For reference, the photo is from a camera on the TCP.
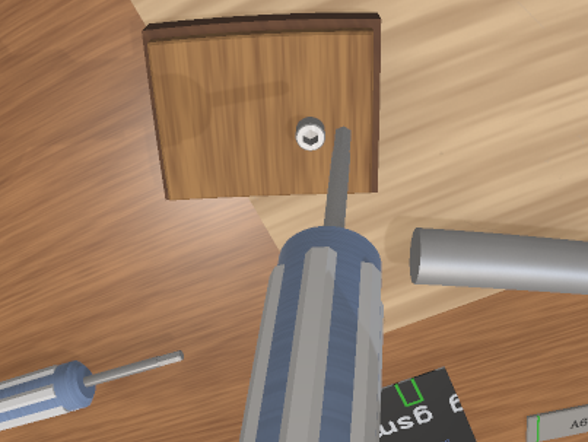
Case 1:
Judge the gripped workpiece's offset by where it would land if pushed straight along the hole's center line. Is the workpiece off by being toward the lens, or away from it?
Toward the lens, 10.0 mm.
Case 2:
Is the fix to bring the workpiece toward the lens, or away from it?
Away from the lens, 10.0 mm.
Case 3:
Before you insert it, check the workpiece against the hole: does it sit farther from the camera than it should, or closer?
Closer
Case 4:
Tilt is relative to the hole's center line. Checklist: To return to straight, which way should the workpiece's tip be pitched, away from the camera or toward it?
The tip should be pitched 10° away from the camera.
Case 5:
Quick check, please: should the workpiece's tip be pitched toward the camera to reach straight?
No
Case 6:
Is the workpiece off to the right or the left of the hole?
It's off to the right.
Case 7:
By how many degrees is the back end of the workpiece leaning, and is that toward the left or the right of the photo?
7°, toward the left.
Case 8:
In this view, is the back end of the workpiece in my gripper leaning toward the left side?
Yes
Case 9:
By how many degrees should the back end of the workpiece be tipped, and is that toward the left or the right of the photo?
7°, toward the right.
